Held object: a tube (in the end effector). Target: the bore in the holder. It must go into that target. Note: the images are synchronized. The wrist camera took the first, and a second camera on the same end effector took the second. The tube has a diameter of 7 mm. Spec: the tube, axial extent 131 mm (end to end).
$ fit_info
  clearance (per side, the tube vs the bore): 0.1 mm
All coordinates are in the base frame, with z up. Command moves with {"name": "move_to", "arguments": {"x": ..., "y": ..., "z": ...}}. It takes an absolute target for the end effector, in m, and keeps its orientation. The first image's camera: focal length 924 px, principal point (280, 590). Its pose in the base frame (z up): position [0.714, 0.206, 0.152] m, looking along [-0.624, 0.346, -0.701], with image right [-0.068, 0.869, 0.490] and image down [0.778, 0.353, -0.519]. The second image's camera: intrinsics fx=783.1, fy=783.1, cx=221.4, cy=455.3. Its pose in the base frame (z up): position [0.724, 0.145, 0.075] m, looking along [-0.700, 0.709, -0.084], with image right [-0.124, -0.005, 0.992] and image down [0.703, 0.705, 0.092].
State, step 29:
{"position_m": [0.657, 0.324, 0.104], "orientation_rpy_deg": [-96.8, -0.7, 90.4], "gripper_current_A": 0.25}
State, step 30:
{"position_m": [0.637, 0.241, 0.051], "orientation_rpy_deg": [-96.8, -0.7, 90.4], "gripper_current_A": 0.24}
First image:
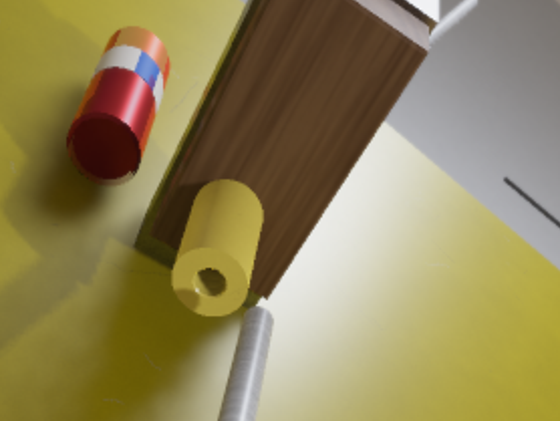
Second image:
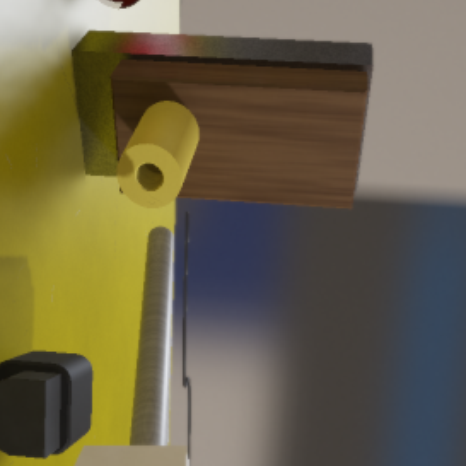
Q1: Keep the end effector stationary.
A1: {"name": "move_to", "arguments": {"x": 0.637, "y": 0.241, "z": 0.051}}
